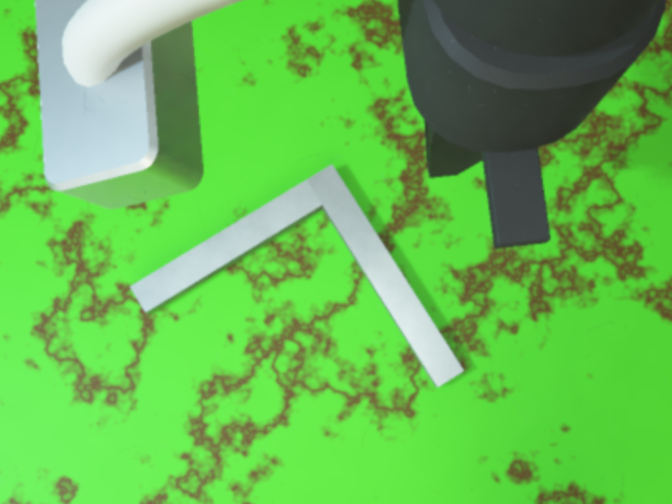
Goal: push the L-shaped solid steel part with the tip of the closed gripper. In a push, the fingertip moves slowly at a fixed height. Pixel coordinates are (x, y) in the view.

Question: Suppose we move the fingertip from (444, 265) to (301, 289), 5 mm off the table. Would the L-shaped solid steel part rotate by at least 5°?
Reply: Yes.
